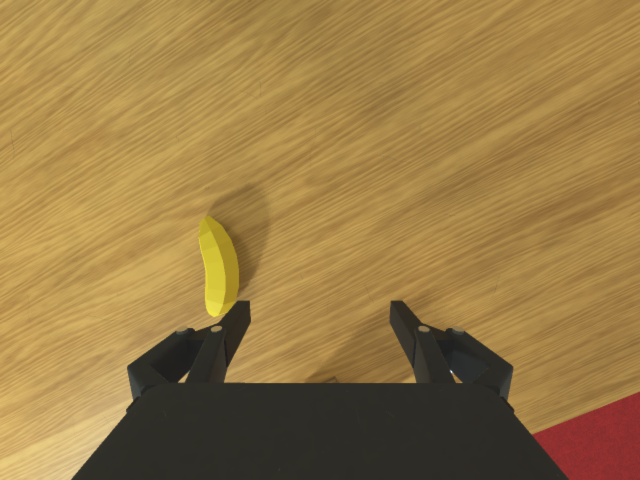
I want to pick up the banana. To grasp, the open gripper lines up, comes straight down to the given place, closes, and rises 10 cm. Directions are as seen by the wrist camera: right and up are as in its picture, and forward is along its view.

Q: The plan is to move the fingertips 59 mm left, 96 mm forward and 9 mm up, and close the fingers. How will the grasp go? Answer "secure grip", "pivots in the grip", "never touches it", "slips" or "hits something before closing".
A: hits something before closing

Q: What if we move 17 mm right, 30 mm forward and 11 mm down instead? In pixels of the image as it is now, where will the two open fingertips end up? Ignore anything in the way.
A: [286, 315] and [402, 315]

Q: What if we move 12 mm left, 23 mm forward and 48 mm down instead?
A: [241, 373] and [362, 373]

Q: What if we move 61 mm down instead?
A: [250, 416] and [389, 417]

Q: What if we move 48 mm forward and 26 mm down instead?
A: [267, 327] and [372, 328]

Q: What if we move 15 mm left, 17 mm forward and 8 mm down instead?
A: [235, 316] and [360, 316]

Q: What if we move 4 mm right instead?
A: [256, 311] and [396, 311]

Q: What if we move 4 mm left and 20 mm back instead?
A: [230, 322] and [391, 322]

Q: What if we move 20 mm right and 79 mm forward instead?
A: [297, 286] and [388, 286]
